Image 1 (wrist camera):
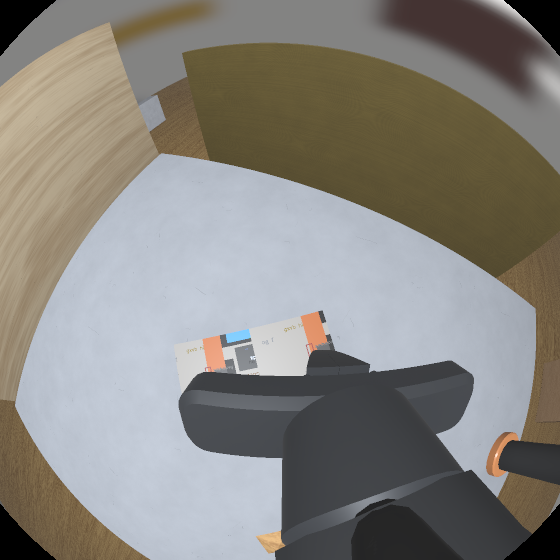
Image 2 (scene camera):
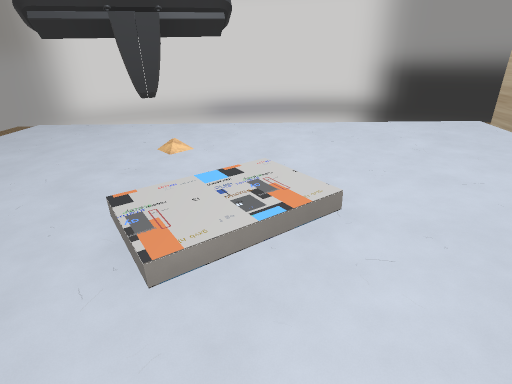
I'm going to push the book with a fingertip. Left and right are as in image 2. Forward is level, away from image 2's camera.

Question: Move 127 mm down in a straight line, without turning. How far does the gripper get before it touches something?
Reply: About 99 mm
